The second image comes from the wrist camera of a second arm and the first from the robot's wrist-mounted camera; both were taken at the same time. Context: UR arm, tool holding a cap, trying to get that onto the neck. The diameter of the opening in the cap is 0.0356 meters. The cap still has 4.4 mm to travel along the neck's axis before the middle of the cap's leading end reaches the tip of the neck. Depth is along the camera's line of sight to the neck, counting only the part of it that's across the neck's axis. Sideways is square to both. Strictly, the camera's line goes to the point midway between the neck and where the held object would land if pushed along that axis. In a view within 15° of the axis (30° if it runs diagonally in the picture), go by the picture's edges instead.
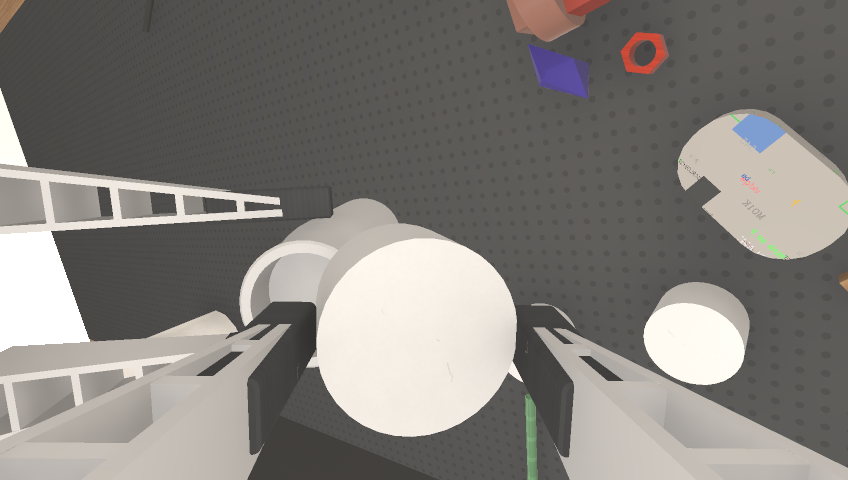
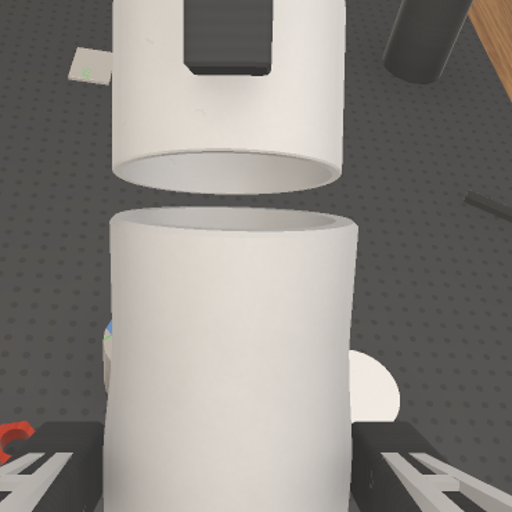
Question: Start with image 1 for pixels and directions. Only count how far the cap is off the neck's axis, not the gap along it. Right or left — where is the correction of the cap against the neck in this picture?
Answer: Left

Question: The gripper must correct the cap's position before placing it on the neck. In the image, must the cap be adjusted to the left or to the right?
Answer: To the left

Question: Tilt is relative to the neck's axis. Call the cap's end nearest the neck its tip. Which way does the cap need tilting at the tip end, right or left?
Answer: Right

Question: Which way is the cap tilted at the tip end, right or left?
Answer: Left

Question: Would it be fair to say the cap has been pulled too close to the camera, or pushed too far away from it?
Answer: pulled

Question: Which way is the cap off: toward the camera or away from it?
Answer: Toward the camera, 13.1 mm.

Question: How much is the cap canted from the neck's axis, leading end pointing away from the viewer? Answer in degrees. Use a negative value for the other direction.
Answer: 7

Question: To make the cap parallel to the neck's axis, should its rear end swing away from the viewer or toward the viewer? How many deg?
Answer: Away, 7°
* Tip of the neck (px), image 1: (304, 306)
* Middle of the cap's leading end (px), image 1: (397, 302)
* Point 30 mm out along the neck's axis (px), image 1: (265, 353)
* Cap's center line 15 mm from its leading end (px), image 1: (409, 320)
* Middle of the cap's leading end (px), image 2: (226, 176)
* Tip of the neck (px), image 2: (234, 216)
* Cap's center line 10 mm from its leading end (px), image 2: (227, 117)
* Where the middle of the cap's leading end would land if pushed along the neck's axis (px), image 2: (226, 202)
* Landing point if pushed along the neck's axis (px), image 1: (398, 297)

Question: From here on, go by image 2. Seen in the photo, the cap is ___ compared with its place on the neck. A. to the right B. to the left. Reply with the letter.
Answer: B

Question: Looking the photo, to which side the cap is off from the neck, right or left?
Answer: Left
